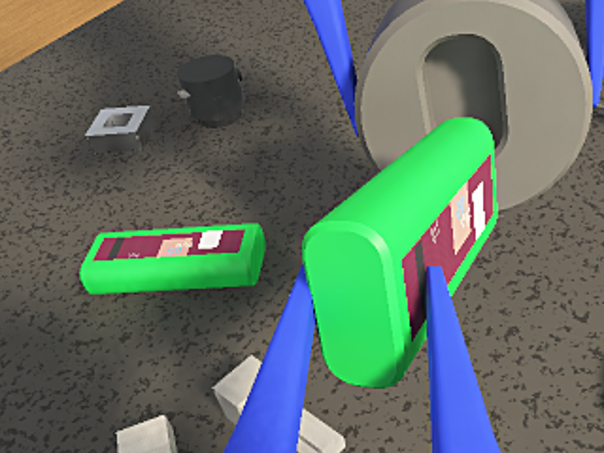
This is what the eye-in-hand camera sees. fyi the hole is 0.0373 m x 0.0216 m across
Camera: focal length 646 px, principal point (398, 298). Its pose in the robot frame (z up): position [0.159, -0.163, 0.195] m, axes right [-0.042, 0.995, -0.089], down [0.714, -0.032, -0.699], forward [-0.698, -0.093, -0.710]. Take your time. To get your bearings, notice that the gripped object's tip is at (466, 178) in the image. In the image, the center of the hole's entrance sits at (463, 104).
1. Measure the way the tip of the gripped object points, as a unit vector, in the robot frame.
[-0.91, 0.28, -0.30]
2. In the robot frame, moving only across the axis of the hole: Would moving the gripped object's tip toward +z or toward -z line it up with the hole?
+z
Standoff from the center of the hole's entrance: 30.3 mm
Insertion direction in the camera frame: [0.10, -0.63, 0.77]
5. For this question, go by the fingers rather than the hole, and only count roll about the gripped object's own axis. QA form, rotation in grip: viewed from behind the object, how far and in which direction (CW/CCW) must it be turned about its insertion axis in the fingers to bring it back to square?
8° CW
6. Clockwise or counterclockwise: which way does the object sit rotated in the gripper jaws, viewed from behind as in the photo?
Counterclockwise
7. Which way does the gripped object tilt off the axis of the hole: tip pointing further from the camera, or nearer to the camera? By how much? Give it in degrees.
Further, 11 degrees
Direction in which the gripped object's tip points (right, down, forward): [0.34, -0.45, 0.82]
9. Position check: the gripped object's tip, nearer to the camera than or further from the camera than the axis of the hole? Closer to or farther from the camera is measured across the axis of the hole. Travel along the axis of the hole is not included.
Further
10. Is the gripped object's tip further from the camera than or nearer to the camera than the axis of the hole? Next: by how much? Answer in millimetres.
Further, 7.6 mm
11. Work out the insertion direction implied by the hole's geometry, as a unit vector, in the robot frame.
[-0.99, 0.05, -0.11]
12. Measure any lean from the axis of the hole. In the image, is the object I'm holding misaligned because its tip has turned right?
Yes
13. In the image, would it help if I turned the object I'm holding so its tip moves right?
No
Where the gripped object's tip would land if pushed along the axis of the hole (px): (468, 129)
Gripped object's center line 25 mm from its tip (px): (439, 210)
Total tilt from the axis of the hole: 18 degrees
